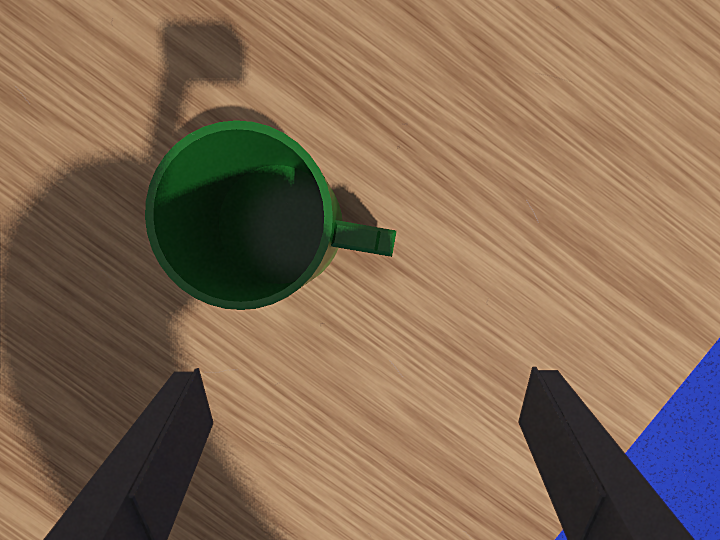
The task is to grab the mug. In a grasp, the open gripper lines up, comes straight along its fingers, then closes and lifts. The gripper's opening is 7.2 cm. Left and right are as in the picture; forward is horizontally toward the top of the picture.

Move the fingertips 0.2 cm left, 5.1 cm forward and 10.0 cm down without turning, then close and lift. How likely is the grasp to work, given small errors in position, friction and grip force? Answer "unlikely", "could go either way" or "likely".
likely

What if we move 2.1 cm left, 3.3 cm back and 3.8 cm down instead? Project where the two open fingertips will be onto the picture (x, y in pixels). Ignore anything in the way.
(189, 449) and (409, 449)

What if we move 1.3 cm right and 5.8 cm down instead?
(302, 337) and (497, 336)

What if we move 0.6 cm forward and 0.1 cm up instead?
(205, 369) and (526, 368)

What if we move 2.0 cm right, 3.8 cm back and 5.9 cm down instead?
(321, 434) and (511, 434)
